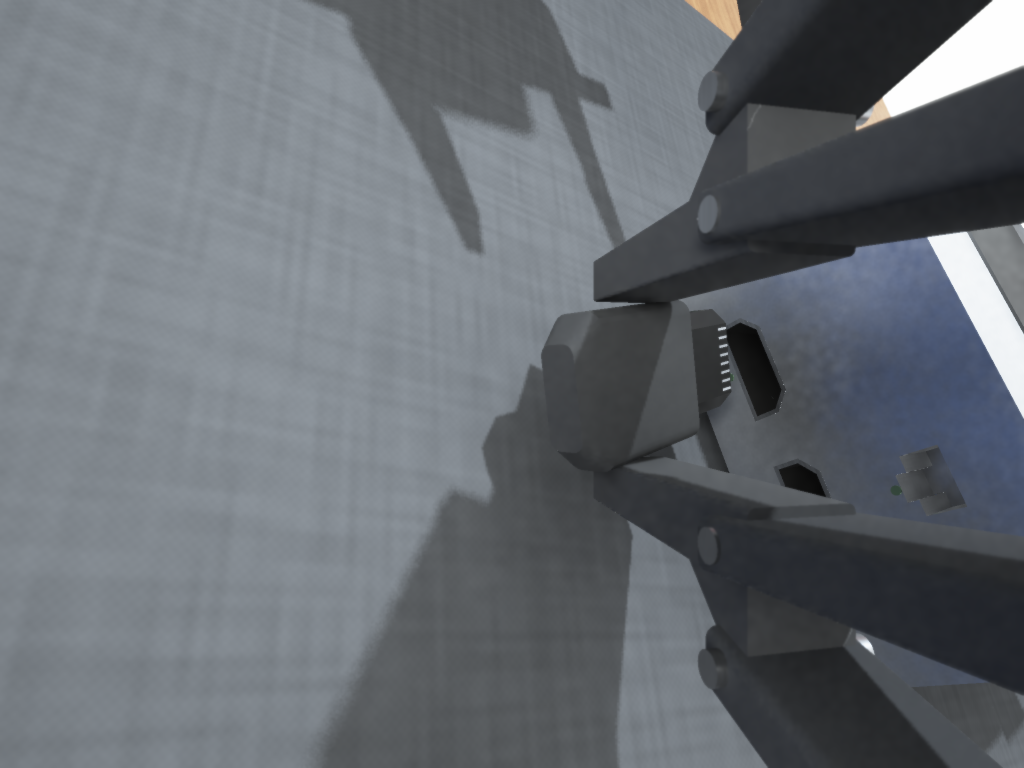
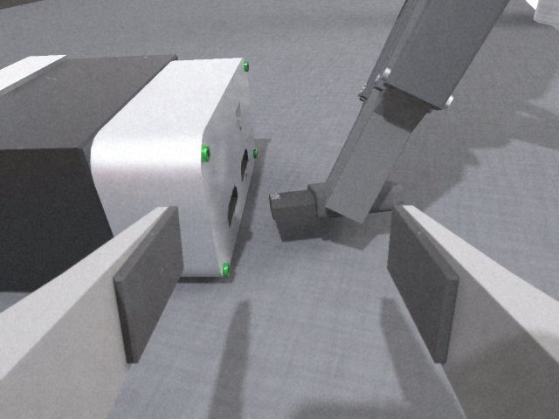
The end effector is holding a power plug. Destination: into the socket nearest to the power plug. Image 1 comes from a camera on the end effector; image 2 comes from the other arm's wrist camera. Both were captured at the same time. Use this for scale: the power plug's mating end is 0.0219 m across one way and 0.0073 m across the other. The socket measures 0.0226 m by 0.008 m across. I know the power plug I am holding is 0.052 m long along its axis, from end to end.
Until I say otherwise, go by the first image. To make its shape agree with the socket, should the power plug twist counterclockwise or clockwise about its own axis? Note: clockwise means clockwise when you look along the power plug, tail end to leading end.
Counterclockwise

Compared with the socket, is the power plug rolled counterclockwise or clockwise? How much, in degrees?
23° clockwise

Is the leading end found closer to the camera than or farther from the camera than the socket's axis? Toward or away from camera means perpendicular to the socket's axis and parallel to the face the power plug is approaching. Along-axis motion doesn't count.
Farther

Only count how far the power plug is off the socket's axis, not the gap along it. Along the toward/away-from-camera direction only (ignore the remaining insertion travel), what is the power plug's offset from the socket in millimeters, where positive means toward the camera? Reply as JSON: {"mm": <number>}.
{"mm": -0.7}

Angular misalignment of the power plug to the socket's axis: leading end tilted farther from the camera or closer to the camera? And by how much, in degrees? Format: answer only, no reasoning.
5° farther

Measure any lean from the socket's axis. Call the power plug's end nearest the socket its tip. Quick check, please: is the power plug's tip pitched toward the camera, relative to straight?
No

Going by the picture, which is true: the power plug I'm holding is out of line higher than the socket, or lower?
higher
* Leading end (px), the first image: [713, 357]
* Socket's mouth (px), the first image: [754, 366]
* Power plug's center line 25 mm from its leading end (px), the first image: [651, 374]
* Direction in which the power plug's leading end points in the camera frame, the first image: [0.71, -0.16, 0.68]
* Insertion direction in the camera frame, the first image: [0.77, 0.00, 0.63]
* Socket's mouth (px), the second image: [232, 203]
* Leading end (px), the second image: [270, 205]
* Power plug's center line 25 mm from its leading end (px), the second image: [330, 198]
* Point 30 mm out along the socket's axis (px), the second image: [304, 202]
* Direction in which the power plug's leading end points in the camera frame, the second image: [-0.99, 0.11, -0.05]
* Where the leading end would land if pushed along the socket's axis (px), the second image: [232, 206]
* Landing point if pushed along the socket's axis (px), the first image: [751, 359]

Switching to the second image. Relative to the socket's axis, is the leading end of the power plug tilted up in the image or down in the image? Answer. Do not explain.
Down

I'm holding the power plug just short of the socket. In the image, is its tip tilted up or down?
Down

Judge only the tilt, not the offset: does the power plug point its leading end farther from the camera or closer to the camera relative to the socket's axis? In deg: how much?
8° closer

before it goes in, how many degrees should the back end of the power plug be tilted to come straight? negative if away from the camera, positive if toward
+8°
